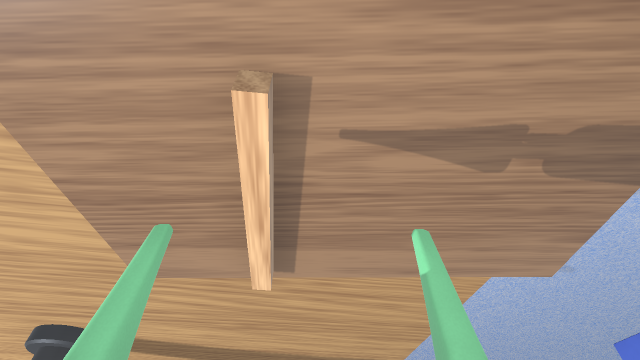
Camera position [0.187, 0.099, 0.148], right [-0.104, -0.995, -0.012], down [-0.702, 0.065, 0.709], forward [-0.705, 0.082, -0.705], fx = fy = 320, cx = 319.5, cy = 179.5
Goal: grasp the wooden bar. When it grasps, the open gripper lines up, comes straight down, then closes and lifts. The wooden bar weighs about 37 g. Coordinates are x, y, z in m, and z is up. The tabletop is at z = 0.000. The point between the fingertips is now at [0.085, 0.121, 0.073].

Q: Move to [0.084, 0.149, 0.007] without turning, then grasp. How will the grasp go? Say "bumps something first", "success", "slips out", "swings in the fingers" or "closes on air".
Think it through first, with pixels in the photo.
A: Open fingertips: [164, 133] and [337, 137]
Their height above the table: 0.007 m
Way in: clear.
The fingers overlap it by 0.013 m from their tips.
Width at the pads: 0.016 m
Once gripped, the pads press on it head-on.
Weight: about 37 g
Center of mass: [259, 211], 0.063 m horizontally from the middle of where it's gripped
The pads can hold that.
Answer: success
